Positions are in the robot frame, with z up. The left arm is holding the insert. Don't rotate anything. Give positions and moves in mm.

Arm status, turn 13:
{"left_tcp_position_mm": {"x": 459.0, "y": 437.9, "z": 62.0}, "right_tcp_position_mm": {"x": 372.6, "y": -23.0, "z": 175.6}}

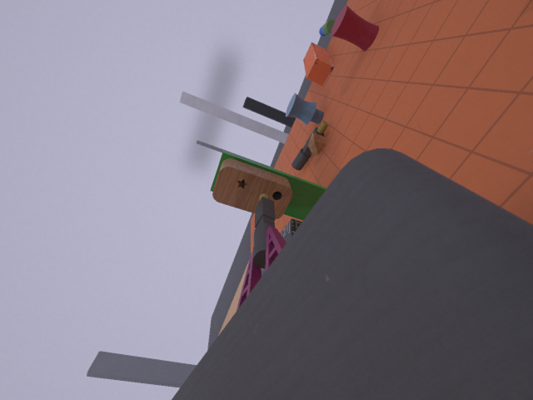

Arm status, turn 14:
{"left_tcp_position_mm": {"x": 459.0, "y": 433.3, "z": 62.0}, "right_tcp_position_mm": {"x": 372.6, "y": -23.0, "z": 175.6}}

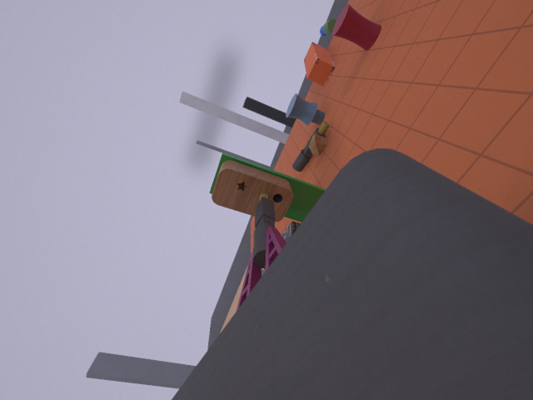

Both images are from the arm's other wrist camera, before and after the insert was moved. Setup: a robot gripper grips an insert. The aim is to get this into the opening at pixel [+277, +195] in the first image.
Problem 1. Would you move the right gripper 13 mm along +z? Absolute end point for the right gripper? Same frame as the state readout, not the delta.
{"x": 372.6, "y": -23.0, "z": 188.6}

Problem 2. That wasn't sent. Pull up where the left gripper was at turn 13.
{"x": 459.0, "y": 437.9, "z": 62.0}
